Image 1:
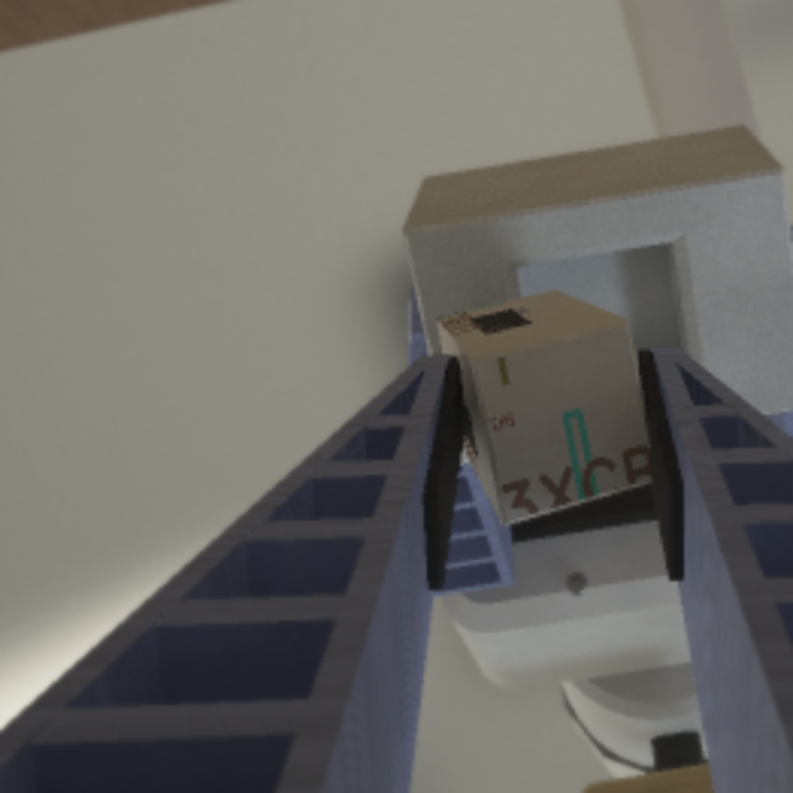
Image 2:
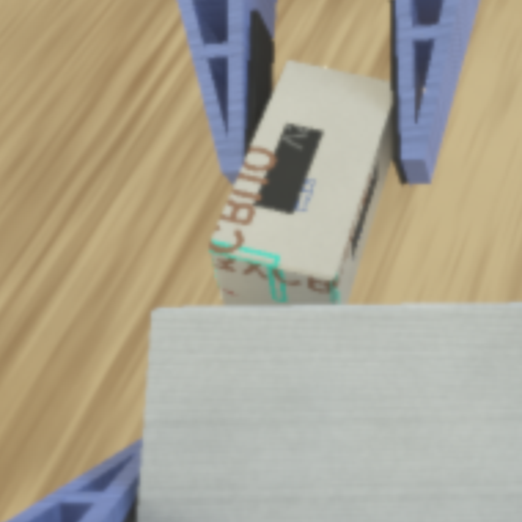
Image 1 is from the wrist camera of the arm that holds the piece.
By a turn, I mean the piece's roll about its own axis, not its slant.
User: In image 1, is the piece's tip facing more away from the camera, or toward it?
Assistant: Away
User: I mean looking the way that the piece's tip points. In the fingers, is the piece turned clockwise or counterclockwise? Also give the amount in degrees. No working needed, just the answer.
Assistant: 10.1° counterclockwise
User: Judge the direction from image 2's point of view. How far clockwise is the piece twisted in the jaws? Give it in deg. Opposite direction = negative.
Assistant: 10.1
